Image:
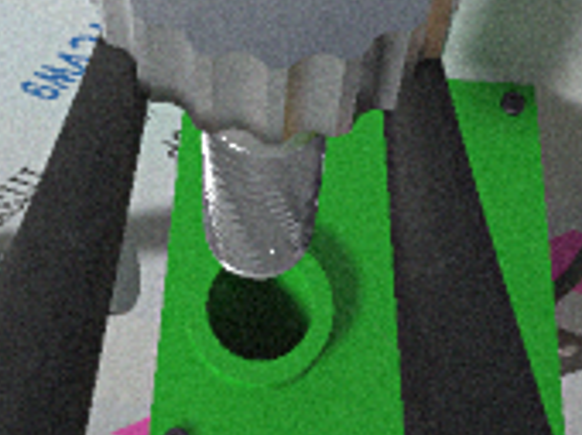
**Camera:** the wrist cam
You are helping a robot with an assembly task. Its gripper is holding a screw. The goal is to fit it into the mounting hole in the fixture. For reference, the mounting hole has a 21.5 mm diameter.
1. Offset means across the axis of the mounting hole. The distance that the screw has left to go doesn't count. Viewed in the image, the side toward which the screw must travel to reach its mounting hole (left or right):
Right
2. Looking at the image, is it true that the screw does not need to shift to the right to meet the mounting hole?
No
